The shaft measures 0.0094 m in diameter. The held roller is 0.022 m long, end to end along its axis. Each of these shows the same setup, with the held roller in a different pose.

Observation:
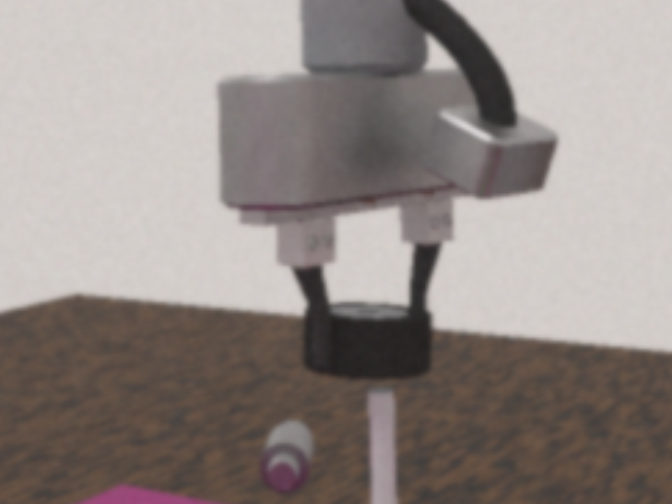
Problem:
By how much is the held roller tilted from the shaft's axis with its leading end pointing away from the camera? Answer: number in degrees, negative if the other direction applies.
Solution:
-3
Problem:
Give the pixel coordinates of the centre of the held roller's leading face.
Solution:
x=366, y=367
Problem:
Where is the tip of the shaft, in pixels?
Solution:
x=381, y=390
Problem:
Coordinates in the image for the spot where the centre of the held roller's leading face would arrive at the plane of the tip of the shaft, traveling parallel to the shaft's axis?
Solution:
x=367, y=389

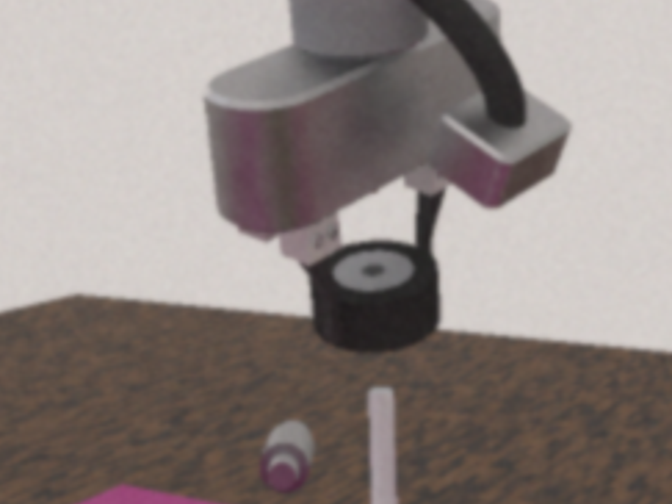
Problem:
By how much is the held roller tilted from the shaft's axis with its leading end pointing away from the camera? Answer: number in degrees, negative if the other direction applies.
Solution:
19
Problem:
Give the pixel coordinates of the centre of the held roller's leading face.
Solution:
x=377, y=319
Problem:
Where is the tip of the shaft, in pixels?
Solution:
x=381, y=390
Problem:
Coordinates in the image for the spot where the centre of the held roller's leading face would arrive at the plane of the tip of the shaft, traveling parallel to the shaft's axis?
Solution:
x=379, y=389

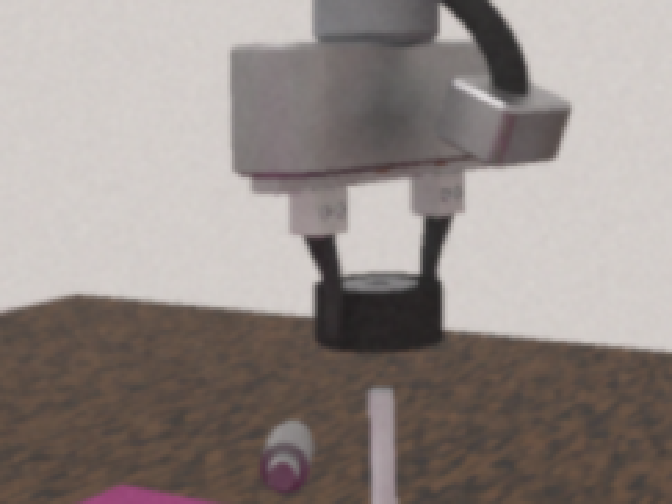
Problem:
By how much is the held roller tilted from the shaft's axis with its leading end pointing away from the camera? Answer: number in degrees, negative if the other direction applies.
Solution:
0
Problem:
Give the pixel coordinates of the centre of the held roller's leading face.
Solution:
x=379, y=339
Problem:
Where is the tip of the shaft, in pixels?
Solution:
x=381, y=390
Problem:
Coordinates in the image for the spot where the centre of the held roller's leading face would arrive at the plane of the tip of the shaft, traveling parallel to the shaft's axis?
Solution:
x=381, y=390

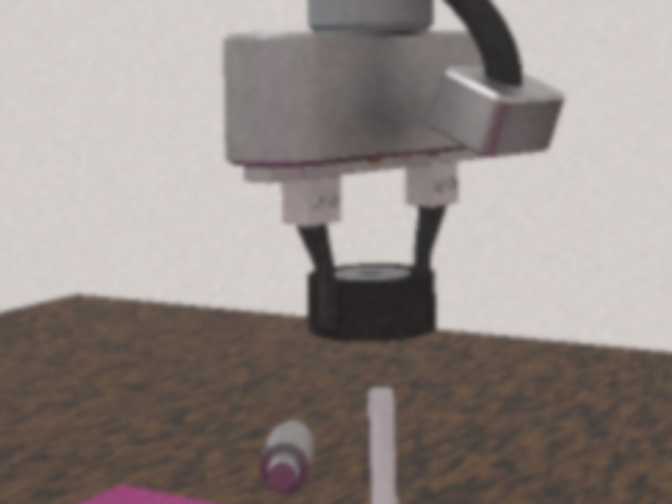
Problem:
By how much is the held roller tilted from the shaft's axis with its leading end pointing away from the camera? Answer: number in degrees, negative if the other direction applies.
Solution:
0
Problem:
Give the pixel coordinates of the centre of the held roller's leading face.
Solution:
x=372, y=328
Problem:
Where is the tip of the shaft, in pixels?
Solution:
x=381, y=390
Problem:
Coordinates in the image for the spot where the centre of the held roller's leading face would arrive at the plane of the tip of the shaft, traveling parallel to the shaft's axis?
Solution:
x=374, y=390

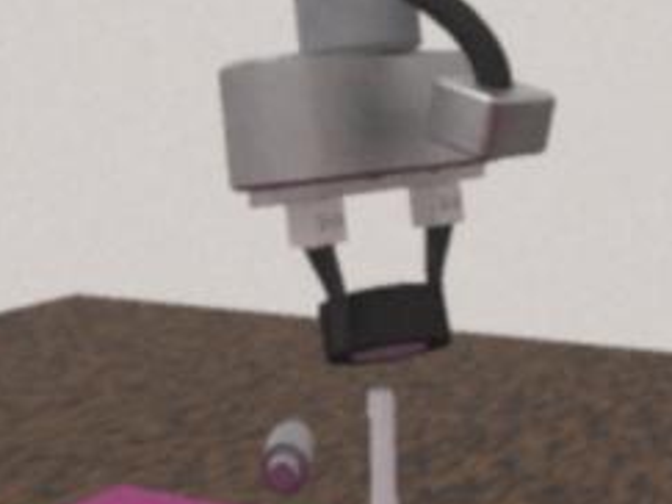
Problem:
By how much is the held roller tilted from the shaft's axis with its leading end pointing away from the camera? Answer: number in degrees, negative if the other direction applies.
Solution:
-21
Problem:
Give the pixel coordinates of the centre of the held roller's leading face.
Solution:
x=389, y=352
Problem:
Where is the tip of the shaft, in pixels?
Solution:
x=381, y=390
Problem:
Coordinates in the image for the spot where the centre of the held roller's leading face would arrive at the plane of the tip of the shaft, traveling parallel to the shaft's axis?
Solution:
x=390, y=389

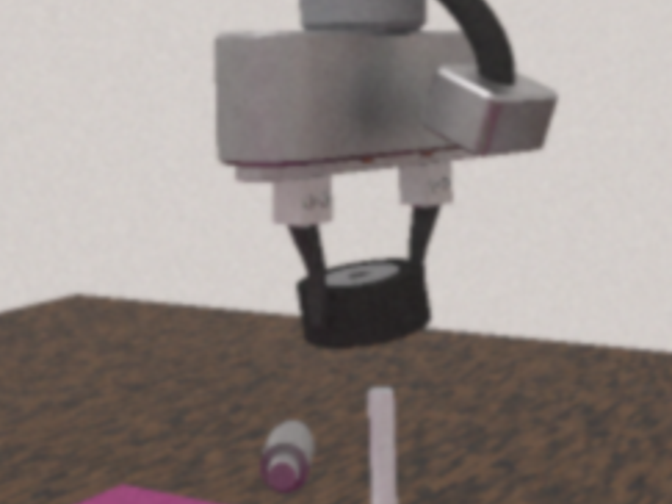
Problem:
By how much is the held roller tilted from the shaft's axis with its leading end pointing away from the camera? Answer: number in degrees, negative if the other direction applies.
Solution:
3
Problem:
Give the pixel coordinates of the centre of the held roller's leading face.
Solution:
x=368, y=328
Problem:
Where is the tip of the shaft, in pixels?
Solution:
x=381, y=390
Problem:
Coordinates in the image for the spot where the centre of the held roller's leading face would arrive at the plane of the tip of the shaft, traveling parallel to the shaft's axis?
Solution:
x=370, y=391

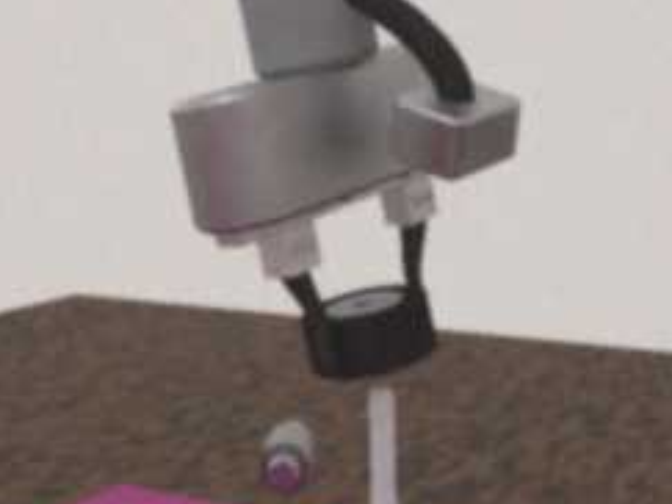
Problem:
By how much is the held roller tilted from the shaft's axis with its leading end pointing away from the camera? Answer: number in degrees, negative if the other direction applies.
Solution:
4
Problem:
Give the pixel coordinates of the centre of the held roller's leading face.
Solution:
x=375, y=357
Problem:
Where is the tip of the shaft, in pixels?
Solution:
x=381, y=390
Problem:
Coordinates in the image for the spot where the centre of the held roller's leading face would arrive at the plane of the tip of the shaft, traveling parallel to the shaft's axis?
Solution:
x=376, y=390

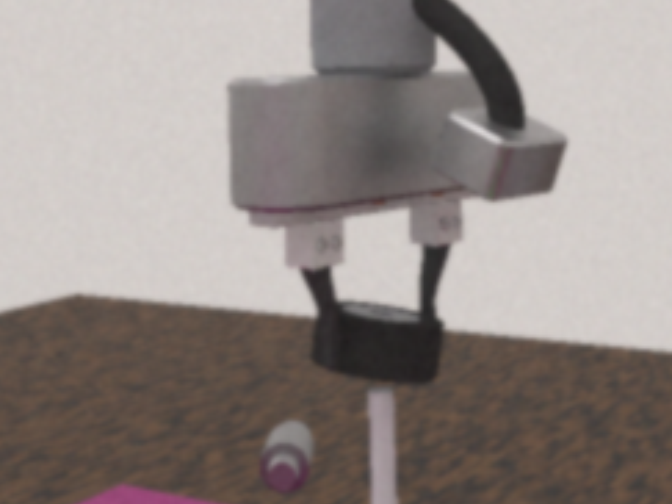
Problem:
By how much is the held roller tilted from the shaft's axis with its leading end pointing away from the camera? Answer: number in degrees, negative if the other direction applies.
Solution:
-3
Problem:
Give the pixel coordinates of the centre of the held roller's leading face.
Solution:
x=373, y=368
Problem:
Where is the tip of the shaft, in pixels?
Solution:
x=381, y=390
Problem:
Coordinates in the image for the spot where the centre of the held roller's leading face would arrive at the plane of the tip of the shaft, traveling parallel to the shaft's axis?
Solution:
x=373, y=389
